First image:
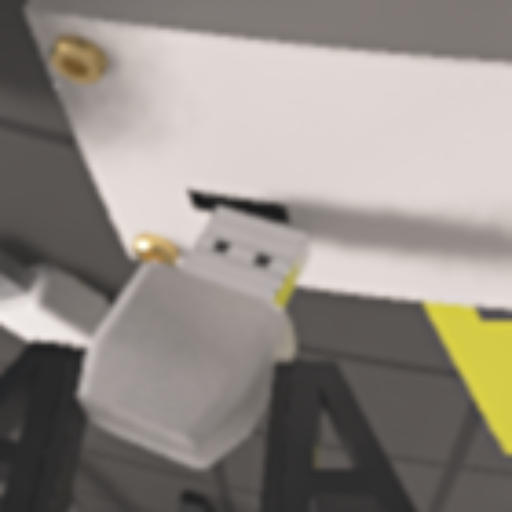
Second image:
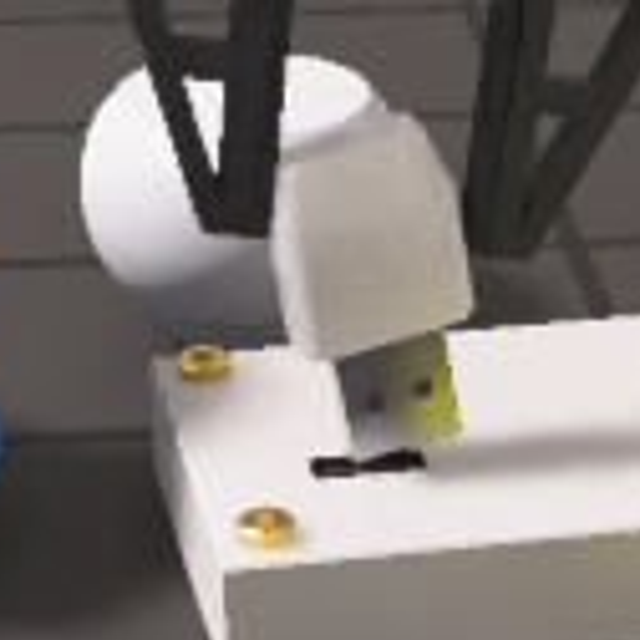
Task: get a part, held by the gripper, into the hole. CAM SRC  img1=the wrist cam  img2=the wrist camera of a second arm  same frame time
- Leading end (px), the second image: [404, 441]
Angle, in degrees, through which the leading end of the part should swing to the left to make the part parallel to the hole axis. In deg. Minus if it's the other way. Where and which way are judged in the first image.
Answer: +13
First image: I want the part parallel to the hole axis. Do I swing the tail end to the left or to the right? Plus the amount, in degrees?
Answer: Right, 13°
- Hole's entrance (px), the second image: [367, 464]
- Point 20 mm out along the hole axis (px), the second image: [370, 274]
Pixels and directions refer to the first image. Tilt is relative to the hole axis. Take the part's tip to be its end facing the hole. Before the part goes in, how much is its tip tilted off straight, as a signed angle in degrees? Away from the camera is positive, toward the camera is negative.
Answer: +3°
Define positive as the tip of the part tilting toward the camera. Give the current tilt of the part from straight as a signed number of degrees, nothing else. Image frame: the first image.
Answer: -3
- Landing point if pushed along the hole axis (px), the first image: [269, 213]
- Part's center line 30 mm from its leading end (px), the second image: [345, 144]
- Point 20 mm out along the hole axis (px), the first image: [195, 350]
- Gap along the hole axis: 2.4 mm
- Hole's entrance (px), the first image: [238, 207]
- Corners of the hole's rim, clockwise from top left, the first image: [185, 188], [286, 203], [291, 224], [193, 210]
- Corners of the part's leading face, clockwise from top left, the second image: [346, 450], [453, 418], [463, 432], [355, 464]
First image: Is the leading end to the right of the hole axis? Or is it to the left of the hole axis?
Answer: Right
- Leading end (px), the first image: [265, 229]
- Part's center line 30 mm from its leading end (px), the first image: [143, 429]
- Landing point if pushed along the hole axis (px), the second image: [403, 462]
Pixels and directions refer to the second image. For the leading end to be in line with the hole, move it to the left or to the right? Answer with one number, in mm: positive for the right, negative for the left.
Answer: -3.9
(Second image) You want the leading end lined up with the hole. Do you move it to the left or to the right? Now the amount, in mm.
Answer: Left, 3.9 mm
